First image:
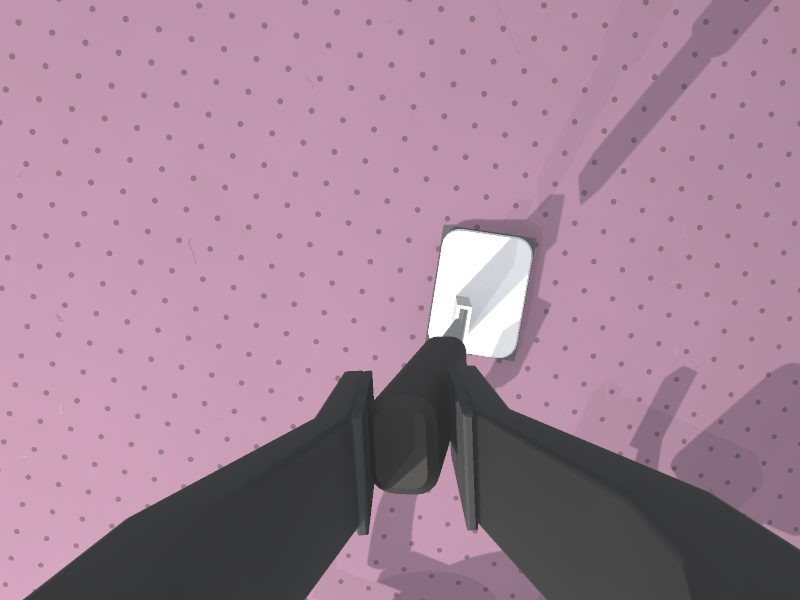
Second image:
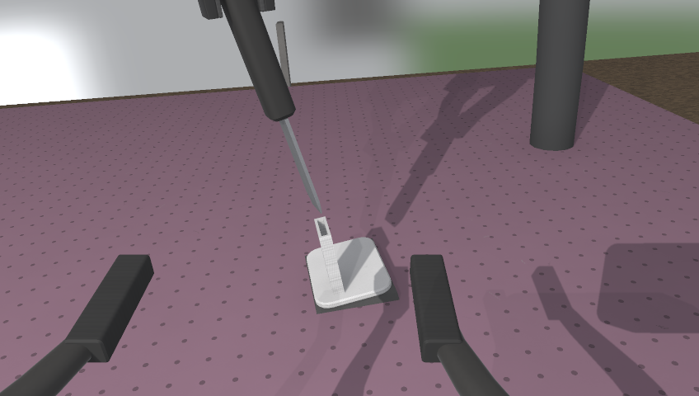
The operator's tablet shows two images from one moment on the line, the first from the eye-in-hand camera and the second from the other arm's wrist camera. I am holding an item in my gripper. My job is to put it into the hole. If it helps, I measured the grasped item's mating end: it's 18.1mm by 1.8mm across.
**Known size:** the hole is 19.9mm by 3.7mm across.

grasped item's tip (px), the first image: [460, 337]
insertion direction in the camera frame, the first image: [0.09, -0.11, 0.99]
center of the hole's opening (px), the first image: [460, 331]
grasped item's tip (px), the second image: [317, 208]
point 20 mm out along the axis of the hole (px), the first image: [461, 339]
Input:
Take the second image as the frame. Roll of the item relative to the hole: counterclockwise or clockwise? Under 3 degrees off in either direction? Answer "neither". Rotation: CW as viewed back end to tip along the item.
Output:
counterclockwise
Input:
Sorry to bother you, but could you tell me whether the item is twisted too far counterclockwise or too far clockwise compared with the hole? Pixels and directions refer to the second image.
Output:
Counterclockwise
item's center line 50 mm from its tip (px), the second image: [285, 125]
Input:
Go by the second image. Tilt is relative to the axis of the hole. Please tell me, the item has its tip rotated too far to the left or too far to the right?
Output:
Too far to the right.
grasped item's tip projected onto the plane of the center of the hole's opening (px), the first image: [460, 332]
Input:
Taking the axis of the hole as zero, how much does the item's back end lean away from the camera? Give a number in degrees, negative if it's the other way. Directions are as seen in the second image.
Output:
0
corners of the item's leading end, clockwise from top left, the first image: [458, 320], [461, 320], [462, 354], [460, 354]
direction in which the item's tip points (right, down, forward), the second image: [0.29, 0.84, 0.46]
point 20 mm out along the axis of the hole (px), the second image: [314, 195]
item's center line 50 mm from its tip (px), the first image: [447, 361]
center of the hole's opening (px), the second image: [322, 226]
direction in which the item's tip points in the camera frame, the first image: [0.20, -0.09, 0.98]
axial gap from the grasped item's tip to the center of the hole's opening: 12.0 mm
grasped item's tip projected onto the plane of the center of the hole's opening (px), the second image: [322, 227]
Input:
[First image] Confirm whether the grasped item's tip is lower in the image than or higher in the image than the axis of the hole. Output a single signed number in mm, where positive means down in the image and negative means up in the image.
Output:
0.5
